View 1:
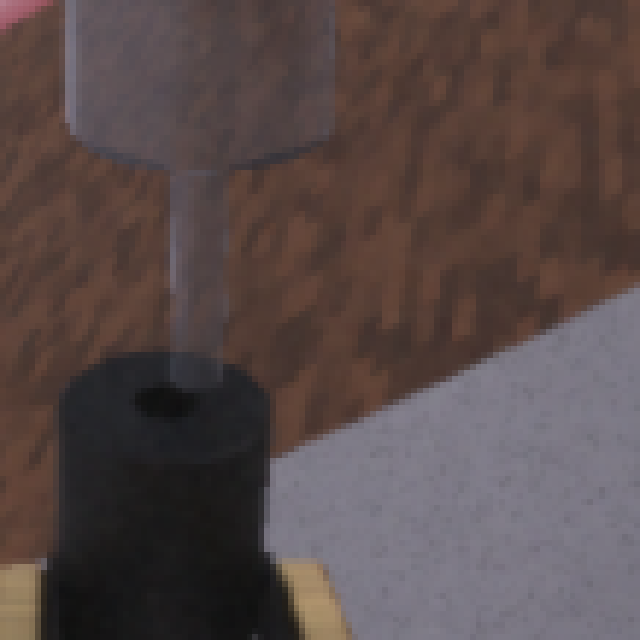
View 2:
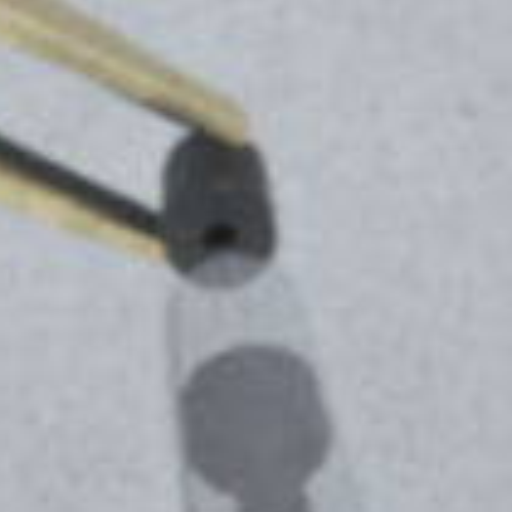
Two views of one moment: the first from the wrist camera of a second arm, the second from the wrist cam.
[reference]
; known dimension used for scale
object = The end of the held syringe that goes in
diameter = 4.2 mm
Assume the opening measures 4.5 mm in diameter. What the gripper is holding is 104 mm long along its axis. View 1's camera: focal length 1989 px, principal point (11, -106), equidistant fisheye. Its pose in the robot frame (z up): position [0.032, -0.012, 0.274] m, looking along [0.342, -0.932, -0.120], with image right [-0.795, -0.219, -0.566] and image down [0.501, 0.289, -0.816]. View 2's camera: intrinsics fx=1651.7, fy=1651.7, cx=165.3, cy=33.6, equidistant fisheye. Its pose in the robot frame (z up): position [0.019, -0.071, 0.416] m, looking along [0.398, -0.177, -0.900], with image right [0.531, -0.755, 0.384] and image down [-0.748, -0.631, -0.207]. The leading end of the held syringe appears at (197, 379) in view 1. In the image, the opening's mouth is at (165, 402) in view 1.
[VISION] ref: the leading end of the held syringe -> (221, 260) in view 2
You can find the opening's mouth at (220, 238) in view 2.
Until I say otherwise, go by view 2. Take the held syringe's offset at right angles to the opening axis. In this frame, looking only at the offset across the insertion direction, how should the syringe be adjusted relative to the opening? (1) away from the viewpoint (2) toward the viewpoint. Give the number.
2
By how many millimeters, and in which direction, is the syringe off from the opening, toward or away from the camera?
2.7 mm away from the camera
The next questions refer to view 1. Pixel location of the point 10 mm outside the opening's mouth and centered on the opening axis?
(170, 276)
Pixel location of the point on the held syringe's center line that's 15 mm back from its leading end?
(199, 184)
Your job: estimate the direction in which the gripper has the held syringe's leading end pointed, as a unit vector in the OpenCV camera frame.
[0.03, 0.97, 0.26]
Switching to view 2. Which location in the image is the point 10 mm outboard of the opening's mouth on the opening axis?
(223, 269)
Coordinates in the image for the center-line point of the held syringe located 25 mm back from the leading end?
(239, 345)
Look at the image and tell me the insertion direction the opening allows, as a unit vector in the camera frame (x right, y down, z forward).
[0.00, -0.26, 0.96]
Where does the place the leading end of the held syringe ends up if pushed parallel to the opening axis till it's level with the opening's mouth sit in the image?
(221, 258)
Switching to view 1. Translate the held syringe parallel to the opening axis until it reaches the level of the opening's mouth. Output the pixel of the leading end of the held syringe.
(197, 390)
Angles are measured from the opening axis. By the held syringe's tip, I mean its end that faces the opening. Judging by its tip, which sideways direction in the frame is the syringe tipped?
Right
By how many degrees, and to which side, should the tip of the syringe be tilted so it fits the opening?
2° to the left
